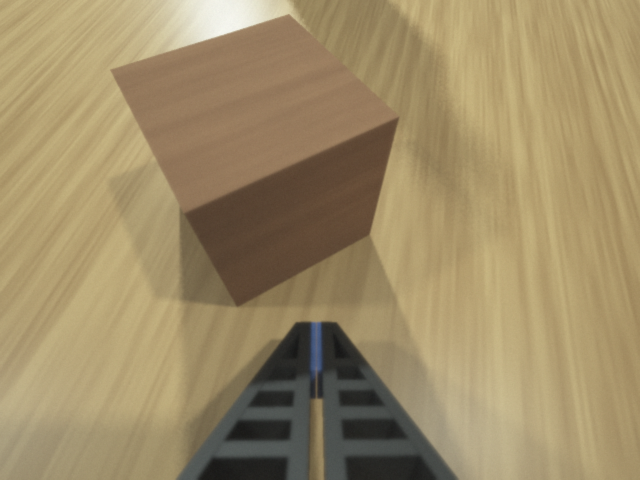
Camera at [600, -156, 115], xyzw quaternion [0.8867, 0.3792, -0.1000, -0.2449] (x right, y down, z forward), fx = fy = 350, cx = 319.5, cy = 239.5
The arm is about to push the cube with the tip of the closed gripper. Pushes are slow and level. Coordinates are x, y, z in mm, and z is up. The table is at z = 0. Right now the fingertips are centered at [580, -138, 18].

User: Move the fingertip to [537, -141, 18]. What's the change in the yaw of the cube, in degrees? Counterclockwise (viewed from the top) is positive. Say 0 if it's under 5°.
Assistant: -24

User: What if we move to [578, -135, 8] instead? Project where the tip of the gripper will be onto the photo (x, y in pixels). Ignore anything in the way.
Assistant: [318, 332]

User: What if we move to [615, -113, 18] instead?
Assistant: [471, 363]

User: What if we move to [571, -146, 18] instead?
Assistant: [272, 331]
